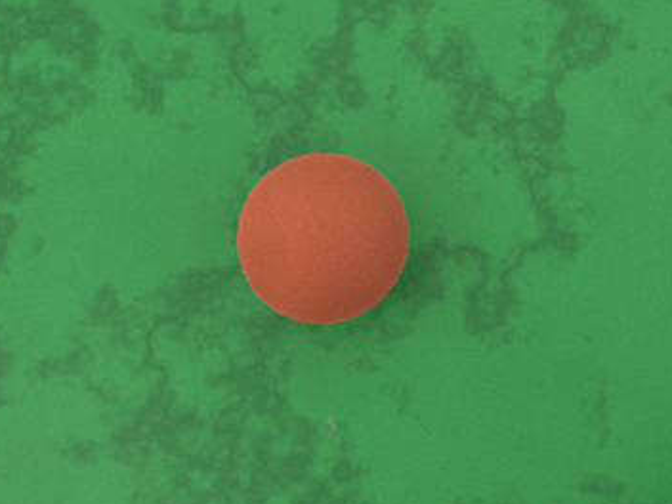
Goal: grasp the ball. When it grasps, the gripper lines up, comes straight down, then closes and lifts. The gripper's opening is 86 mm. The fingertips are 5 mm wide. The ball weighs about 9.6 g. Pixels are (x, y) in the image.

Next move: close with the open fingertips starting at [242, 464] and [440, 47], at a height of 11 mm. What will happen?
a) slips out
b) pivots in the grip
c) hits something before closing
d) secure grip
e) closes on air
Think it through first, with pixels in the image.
Way in: clear.
The fingers overlap it by 20 mm from their tips.
Width at the pads: 30 mm
Once gripped, the pads press on it head-on.
Weight: about 9.6 g
Center of mass: [324, 237], 4 mm horizontally from the middle of where it's gripped
The pads can hold that.
Answer: d
